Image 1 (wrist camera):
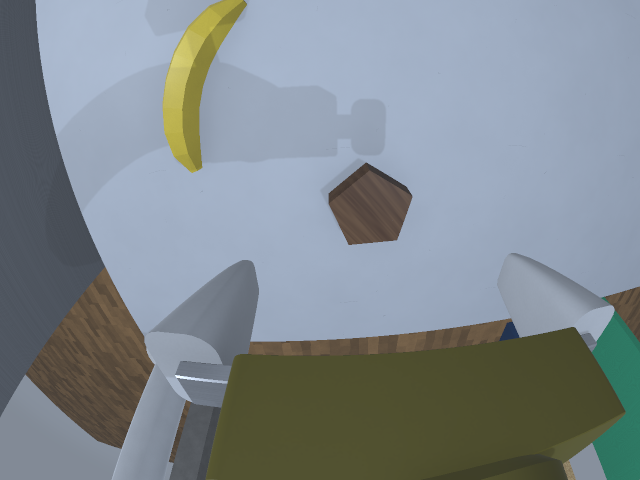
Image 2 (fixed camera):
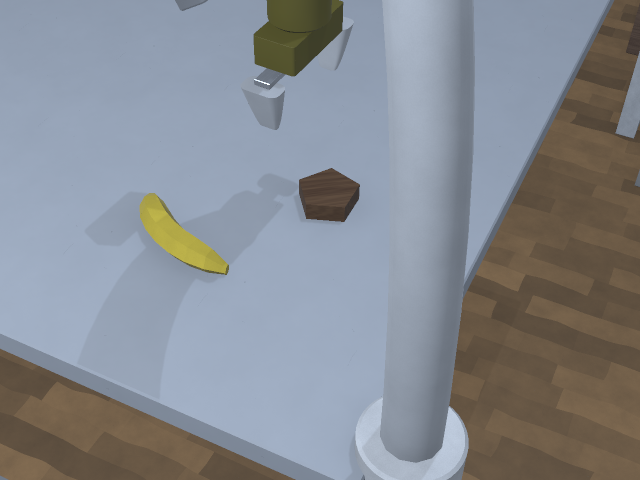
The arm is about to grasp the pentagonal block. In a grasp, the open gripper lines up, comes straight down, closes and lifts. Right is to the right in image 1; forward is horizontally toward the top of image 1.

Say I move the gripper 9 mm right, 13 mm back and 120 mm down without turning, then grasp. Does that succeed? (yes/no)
yes
